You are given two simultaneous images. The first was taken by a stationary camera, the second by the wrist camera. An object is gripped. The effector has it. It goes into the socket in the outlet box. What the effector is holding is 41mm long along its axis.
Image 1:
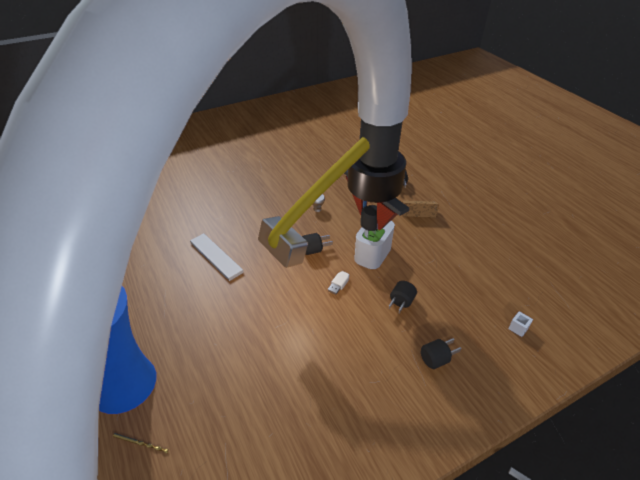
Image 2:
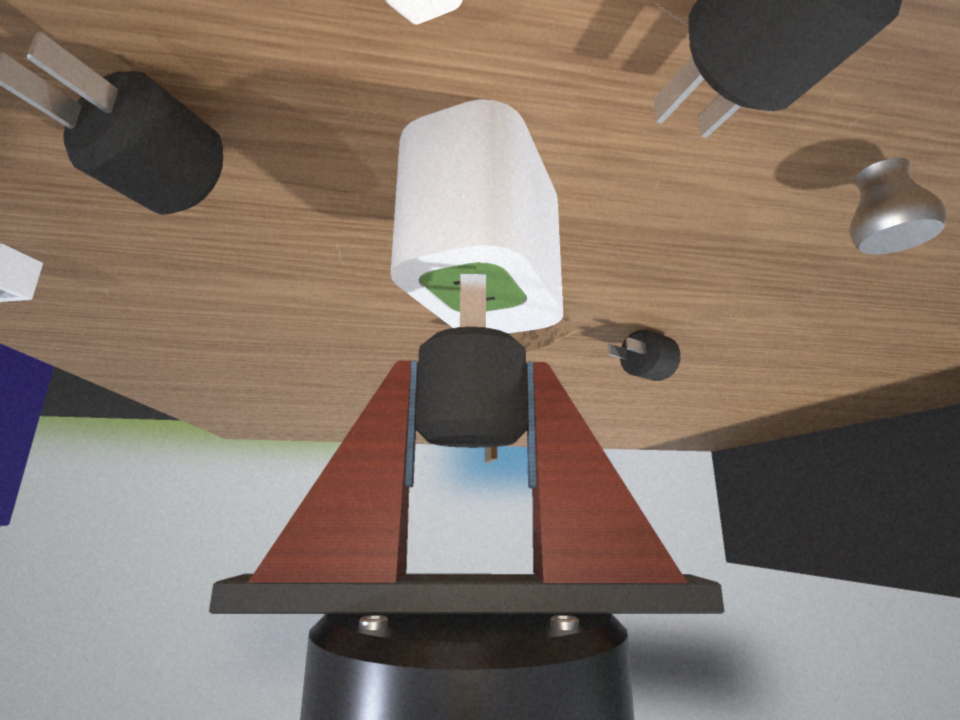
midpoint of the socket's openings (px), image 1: [373, 233]
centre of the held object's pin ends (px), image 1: [370, 234]
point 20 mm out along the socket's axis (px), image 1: [375, 221]
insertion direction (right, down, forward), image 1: [-0.01, 0.73, 0.69]
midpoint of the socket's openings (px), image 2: [474, 291]
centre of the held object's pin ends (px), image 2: [473, 285]
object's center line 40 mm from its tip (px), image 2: [471, 439]
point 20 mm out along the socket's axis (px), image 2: [474, 360]
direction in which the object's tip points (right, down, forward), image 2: [0.00, -0.95, 0.31]
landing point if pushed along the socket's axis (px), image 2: [473, 279]
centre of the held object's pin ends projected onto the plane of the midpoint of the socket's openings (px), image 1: [369, 235]
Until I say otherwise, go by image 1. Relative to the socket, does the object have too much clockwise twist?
Yes.
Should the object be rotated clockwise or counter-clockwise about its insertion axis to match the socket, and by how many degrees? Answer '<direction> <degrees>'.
counter-clockwise 24
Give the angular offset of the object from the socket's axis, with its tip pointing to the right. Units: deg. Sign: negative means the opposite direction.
0
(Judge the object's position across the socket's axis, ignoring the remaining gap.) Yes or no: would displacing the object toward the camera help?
No
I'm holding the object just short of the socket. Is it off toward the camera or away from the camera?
It's off toward the camera.
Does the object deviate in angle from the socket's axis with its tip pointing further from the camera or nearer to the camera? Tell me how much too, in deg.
0°
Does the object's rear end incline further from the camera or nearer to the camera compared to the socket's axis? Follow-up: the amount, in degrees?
0°
